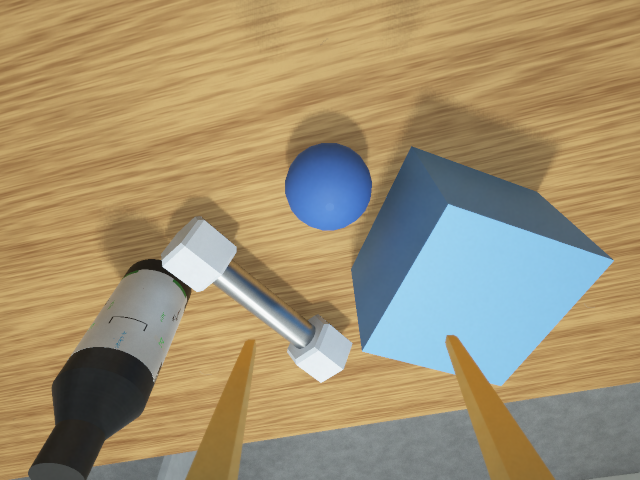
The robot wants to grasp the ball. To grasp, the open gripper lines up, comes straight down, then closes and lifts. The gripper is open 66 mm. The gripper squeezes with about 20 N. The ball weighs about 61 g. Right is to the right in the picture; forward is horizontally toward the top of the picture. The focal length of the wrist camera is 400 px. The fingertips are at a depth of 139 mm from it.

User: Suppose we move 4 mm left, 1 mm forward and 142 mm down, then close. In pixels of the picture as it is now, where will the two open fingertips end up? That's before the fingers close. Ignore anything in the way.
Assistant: (276, 179) and (378, 176)

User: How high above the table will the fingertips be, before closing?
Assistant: 34 mm

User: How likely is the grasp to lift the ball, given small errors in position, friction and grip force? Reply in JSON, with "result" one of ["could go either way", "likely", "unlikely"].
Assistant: {"result": "likely"}

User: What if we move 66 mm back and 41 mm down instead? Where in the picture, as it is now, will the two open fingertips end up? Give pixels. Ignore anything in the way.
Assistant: (276, 374) and (402, 372)

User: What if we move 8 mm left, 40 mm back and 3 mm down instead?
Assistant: (244, 407) and (406, 403)
